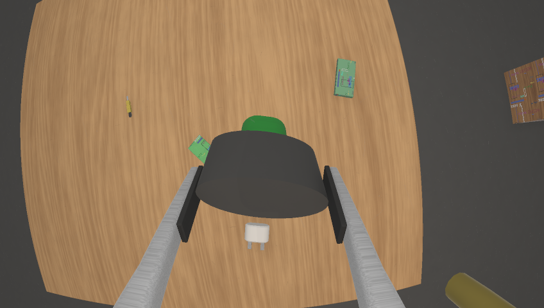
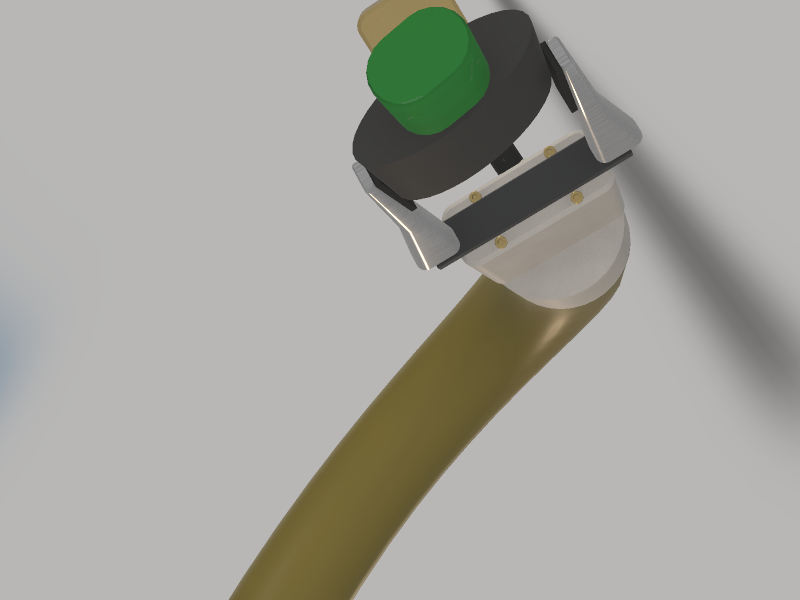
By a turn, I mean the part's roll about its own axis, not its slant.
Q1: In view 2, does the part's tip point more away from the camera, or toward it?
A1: Toward
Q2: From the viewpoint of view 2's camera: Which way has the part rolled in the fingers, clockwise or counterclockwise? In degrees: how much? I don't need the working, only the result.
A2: Counterclockwise, 8°
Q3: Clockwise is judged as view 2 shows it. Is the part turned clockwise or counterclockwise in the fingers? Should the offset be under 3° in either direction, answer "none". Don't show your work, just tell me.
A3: Counterclockwise
